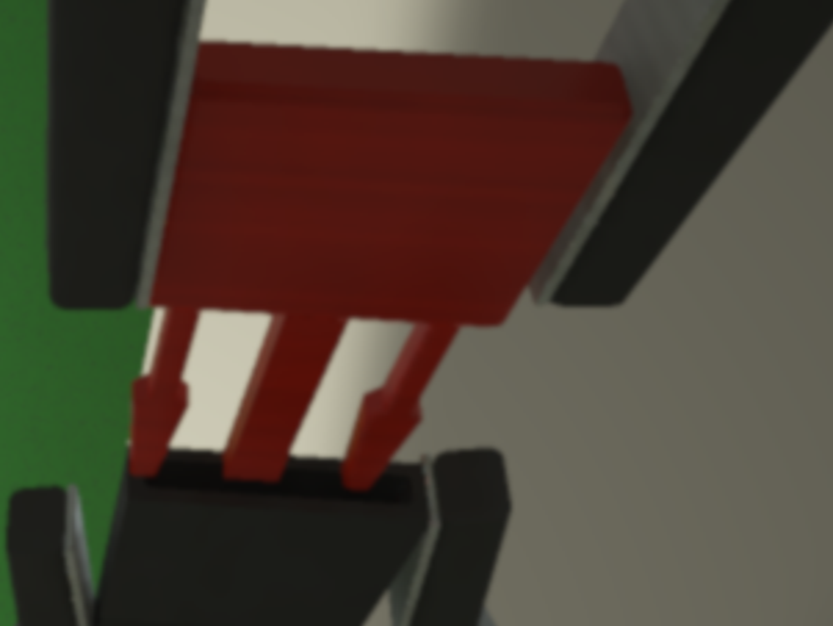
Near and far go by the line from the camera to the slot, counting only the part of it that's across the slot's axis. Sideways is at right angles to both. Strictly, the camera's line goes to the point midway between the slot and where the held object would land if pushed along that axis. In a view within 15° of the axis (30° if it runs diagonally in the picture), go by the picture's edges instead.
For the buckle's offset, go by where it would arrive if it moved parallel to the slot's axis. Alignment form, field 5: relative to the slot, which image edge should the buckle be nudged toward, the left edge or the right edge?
Right edge
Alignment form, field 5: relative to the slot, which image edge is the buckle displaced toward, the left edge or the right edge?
Left edge
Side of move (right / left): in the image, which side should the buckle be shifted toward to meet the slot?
Right
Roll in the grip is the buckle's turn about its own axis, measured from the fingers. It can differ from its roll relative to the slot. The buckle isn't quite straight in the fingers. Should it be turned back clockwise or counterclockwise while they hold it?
It should be turned back counterclockwise, 4 degrees.
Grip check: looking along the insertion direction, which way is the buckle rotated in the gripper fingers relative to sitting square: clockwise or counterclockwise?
Clockwise
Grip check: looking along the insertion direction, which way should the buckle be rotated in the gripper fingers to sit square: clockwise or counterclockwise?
Counterclockwise
